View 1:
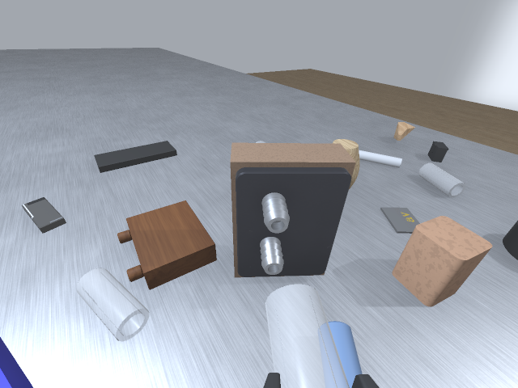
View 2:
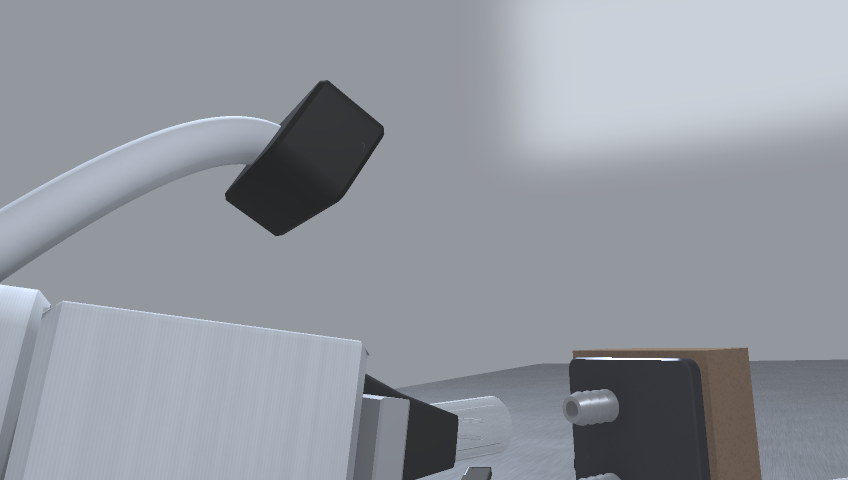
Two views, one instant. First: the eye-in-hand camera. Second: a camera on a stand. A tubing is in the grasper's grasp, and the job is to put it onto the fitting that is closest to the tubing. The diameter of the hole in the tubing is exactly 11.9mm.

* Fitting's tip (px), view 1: (277, 225)
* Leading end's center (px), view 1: (291, 299)
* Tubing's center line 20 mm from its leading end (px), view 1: (308, 372)
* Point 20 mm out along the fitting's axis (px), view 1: (284, 262)
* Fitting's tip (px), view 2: (571, 409)
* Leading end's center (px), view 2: (494, 424)
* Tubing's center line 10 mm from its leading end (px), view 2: (469, 428)
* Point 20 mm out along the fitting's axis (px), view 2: (526, 415)
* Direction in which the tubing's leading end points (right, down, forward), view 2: [0.82, 0.04, 0.57]
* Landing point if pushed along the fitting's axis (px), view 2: (573, 414)
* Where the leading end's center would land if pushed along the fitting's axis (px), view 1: (278, 228)

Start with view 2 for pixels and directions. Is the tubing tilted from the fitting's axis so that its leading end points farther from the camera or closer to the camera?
Farther

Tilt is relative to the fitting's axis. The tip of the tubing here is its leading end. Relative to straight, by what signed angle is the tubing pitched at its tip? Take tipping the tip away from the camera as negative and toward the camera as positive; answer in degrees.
-2.6°

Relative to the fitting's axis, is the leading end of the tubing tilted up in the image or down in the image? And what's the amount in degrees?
Up, 1.5°

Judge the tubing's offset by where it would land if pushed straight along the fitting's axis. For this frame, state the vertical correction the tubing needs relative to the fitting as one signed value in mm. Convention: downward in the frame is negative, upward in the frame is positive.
+1.6 mm

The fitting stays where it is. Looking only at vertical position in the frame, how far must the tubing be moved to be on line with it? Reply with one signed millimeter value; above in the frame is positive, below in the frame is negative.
+1.6 mm

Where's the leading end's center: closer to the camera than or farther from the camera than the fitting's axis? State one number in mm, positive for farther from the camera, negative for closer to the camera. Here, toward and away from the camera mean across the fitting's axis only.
-0.3

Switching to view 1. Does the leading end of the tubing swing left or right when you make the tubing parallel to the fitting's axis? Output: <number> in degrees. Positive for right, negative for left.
+2.5

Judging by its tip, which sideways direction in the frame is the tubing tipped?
Left
